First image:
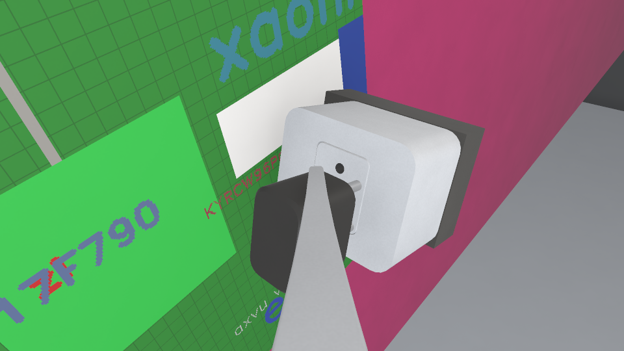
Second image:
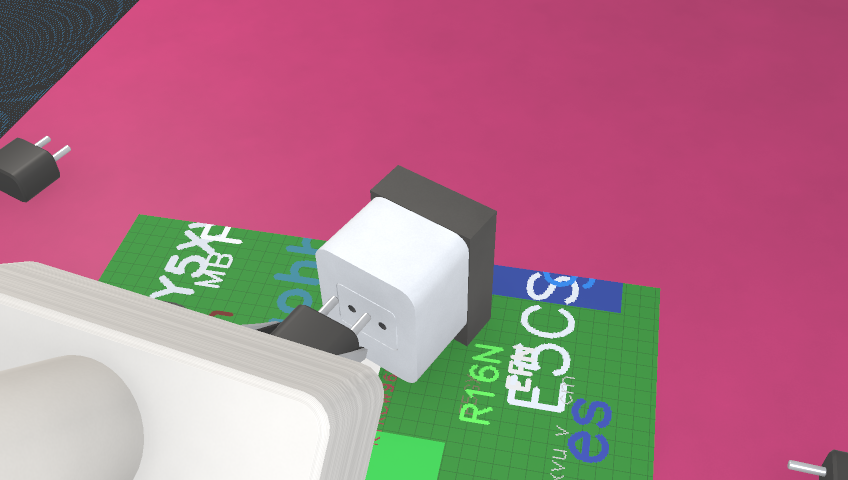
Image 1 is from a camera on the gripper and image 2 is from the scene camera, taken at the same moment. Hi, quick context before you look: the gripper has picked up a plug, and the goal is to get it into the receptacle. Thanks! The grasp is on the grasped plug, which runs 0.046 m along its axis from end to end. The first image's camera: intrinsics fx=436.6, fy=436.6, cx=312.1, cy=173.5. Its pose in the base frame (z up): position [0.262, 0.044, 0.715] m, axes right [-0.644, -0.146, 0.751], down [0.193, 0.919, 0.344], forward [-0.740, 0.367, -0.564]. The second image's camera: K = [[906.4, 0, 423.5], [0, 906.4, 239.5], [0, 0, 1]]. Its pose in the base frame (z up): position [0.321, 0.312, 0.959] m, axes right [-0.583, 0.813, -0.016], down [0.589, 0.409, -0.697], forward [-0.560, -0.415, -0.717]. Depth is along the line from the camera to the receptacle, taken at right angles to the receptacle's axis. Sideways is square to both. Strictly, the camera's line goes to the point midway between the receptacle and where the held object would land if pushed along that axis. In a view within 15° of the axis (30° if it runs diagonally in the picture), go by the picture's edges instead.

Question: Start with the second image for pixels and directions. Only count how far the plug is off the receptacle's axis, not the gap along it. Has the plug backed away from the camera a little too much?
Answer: No
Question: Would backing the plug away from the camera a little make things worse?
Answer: No
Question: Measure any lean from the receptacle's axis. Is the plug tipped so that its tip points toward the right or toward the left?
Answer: Its tip points toward the left.
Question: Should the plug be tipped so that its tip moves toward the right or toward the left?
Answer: Its tip should move toward the right.
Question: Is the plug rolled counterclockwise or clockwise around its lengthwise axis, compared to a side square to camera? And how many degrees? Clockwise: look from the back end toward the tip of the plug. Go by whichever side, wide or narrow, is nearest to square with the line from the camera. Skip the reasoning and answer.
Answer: Counterclockwise, 29.2°
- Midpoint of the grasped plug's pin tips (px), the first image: (354, 205)
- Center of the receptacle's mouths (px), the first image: (336, 187)
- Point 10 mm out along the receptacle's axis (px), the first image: (322, 192)
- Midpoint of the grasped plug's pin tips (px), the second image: (351, 307)
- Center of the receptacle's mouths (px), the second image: (367, 317)
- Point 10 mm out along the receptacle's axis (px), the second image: (354, 330)
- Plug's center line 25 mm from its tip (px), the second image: (319, 343)
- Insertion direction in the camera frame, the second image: [0.58, -0.59, 0.56]
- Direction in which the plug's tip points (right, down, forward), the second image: [0.56, -0.62, 0.56]
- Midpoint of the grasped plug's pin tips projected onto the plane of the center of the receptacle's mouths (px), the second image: (363, 294)
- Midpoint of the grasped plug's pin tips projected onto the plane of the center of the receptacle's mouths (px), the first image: (366, 200)
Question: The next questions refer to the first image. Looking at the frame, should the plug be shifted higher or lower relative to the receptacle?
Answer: Higher
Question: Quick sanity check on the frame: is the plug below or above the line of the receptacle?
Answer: Below
